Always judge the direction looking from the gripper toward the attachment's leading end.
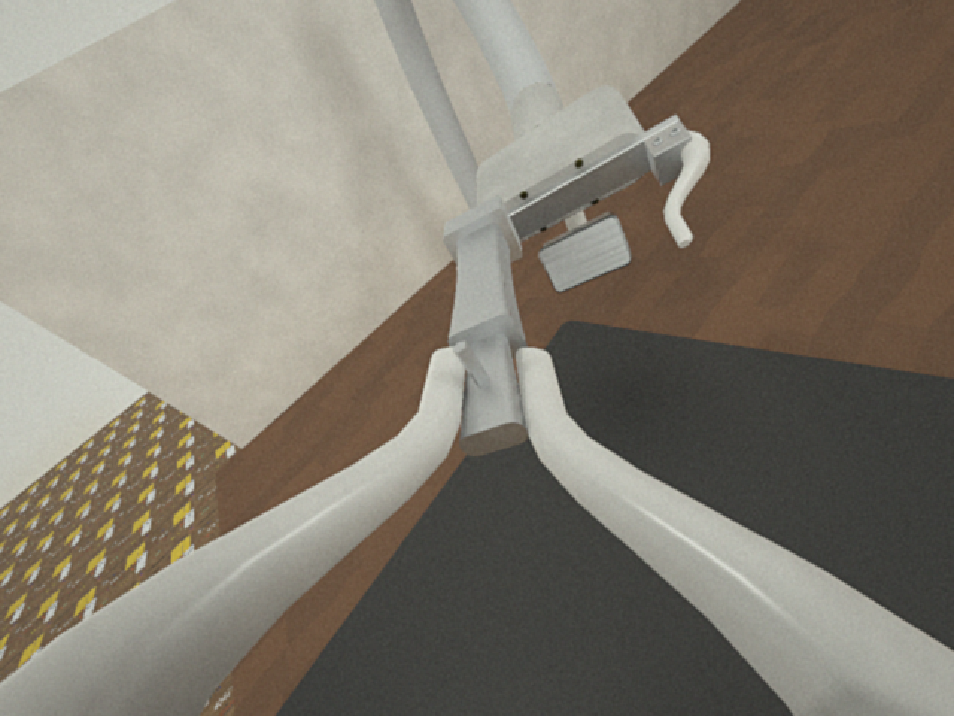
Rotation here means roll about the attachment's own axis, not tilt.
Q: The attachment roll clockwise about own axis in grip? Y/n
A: no
